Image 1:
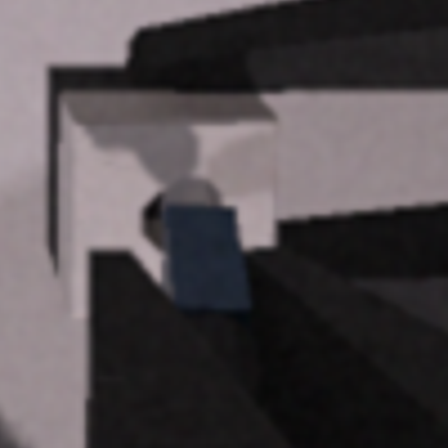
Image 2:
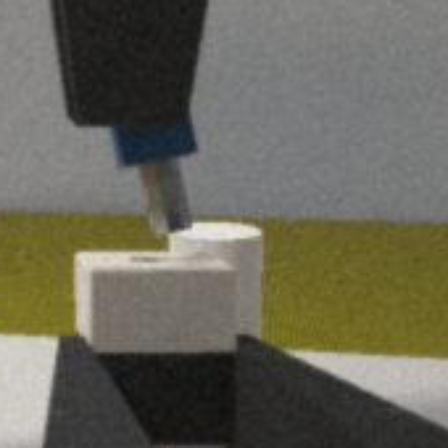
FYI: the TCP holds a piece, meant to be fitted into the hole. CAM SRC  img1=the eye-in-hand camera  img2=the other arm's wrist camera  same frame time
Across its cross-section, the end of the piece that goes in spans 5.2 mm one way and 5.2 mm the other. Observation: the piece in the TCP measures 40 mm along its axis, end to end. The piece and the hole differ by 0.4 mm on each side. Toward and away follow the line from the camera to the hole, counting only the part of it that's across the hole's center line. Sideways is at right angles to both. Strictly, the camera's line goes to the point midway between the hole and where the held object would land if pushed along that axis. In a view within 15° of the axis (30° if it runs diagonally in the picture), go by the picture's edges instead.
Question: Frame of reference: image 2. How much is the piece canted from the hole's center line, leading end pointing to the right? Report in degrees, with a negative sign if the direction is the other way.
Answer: 12.4

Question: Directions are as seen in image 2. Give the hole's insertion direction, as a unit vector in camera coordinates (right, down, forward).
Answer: [0.01, 1.00, 0.05]

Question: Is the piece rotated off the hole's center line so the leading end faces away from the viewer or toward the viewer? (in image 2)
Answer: toward

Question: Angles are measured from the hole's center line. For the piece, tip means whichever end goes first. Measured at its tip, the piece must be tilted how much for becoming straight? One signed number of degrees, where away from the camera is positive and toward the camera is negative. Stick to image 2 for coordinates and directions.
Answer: +4.5°

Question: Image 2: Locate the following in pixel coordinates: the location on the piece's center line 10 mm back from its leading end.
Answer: [157, 161]

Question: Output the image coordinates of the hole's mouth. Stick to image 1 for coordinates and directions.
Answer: [174, 220]

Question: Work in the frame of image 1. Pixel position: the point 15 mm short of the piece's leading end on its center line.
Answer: [200, 289]

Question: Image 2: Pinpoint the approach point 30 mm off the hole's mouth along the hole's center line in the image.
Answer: [151, 40]

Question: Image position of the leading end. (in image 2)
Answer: [173, 232]

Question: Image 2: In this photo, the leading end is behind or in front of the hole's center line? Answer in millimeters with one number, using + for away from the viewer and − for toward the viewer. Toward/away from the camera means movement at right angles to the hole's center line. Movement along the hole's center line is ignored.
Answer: -0.3

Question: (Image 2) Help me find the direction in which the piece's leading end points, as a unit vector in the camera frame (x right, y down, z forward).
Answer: [0.20, 0.98, -0.06]

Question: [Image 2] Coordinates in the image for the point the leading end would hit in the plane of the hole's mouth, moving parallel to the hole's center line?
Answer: [173, 259]

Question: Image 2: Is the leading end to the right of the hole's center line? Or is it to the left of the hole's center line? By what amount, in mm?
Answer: 3.0 mm right

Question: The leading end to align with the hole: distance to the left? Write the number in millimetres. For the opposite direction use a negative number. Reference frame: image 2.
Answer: 3.0

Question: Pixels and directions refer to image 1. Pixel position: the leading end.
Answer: [191, 202]

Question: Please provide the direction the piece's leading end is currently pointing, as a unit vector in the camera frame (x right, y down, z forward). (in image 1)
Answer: [0.09, -0.38, 0.92]

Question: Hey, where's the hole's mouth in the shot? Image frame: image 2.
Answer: [151, 259]

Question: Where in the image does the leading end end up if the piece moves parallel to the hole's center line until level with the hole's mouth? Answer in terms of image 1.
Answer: [184, 190]
